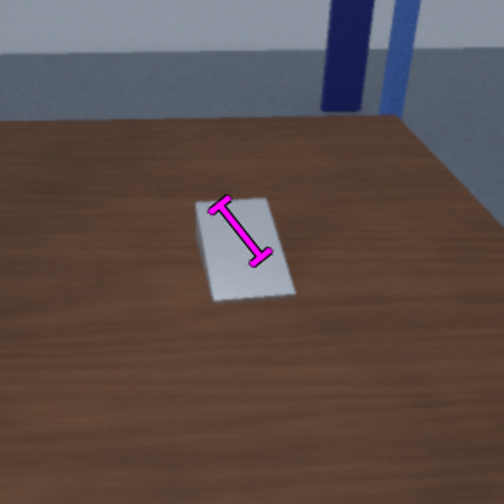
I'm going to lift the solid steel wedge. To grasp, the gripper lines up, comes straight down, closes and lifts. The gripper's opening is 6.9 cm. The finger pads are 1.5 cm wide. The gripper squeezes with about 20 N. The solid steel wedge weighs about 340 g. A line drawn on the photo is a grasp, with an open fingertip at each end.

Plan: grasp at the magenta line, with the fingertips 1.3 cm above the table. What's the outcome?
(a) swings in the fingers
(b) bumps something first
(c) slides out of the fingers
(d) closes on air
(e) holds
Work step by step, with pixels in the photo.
Open fingertips: (219, 205) and (260, 257)
Way in: clear.
The fingers overlap it by 1.0 cm from their tips.
They meet a corner or a slope.
That's too steep for friction to hold.
Answer: c
